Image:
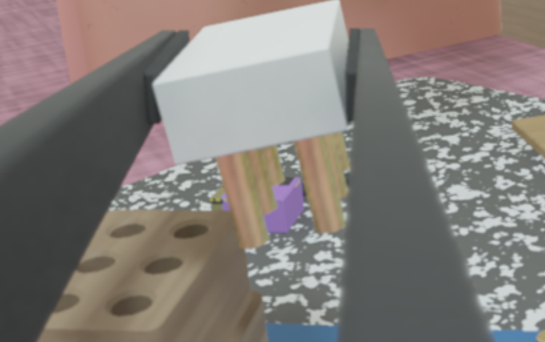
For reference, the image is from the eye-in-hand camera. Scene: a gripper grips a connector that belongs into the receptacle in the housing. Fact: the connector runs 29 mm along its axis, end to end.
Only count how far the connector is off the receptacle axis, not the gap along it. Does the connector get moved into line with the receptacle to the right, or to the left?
left

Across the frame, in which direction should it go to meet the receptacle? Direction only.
left

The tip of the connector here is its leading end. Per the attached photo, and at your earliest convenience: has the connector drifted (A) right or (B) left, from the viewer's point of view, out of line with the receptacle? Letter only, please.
A

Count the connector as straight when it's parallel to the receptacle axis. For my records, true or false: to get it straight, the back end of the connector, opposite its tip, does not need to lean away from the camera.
True

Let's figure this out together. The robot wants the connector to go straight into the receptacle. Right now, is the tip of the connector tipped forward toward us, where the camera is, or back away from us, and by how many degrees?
Forward toward us, 3 degrees.

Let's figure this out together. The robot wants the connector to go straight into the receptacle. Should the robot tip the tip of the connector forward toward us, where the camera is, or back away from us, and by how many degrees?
Back away from us, 3 degrees.

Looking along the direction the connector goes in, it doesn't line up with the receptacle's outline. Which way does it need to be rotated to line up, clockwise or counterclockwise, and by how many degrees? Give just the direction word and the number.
clockwise 10

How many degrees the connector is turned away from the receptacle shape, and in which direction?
10° counterclockwise

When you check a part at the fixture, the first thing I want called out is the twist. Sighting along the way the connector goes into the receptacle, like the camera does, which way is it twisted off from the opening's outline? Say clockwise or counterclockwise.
counterclockwise

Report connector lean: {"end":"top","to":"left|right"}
{"end":"top","to":"left"}

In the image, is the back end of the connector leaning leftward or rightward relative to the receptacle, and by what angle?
Leftward, 7°

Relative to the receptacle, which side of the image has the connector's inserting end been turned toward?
Right
